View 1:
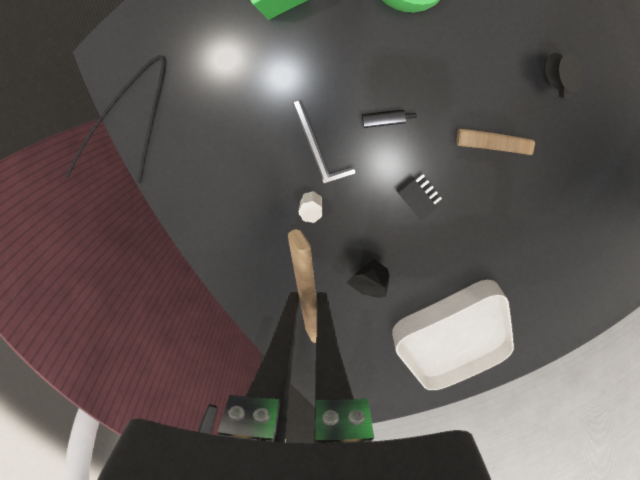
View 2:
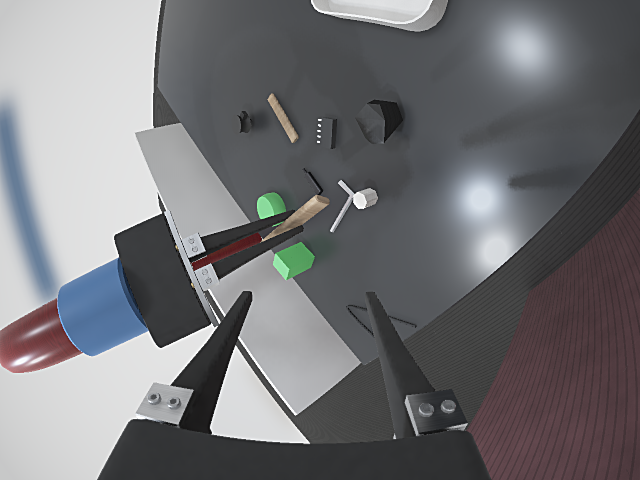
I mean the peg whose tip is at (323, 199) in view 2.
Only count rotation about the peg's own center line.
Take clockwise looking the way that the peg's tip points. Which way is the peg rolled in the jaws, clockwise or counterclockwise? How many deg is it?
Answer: 24 deg counterclockwise
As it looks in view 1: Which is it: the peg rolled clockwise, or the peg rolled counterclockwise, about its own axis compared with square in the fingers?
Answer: counterclockwise
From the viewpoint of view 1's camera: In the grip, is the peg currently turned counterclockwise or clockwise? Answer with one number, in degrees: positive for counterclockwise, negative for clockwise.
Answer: +24
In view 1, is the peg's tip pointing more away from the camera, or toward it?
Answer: away
